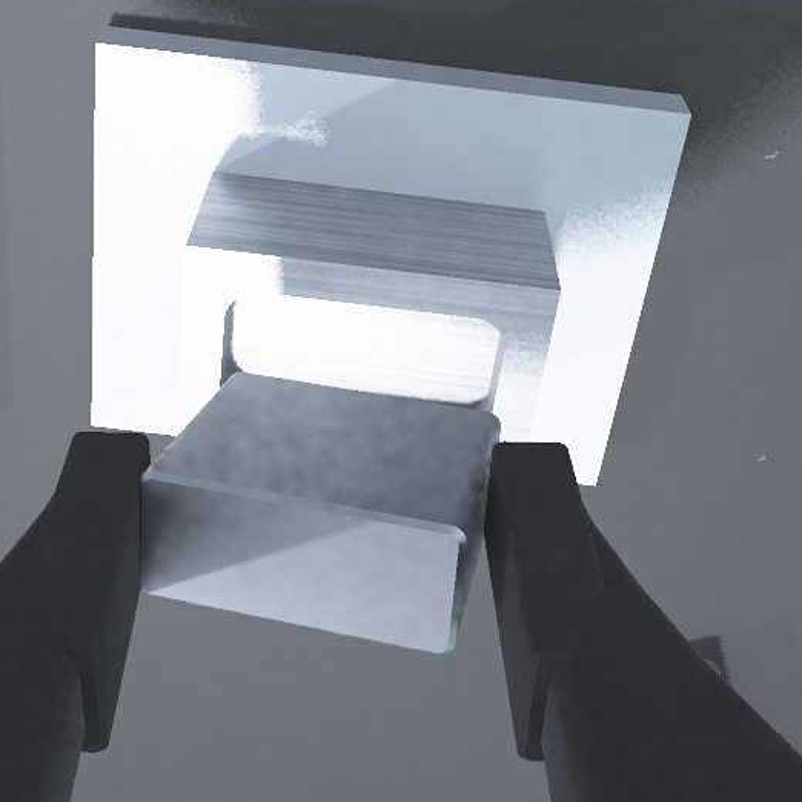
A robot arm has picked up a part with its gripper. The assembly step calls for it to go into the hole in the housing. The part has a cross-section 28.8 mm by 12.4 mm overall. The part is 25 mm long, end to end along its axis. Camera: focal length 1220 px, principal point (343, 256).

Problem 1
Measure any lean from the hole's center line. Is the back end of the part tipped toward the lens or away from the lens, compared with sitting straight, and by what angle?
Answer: Toward the lens, 11.4°
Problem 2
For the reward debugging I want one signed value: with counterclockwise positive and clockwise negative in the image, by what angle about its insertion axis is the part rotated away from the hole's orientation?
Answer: 3.7°
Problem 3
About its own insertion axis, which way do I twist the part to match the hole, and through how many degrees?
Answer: Clockwise, through 3.7 degrees.
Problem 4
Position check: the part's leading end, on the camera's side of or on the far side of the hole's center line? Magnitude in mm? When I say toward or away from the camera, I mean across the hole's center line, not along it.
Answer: camera's side, 7 mm
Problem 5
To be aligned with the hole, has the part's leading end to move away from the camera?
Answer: yes
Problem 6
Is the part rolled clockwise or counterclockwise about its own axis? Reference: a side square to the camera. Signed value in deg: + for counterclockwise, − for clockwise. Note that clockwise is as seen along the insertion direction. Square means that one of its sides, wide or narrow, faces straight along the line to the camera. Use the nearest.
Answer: 21.8
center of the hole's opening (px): (360, 368)
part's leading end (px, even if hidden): (359, 444)
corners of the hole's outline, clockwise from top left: (226, 288), (510, 322), (486, 443), (217, 411)
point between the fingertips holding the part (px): (320, 484)
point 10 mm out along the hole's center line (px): (356, 414)
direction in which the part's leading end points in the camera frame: [0.24, -0.27, 0.93]
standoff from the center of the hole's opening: 24 mm
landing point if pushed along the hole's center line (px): (368, 323)
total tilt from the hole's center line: 16.0°
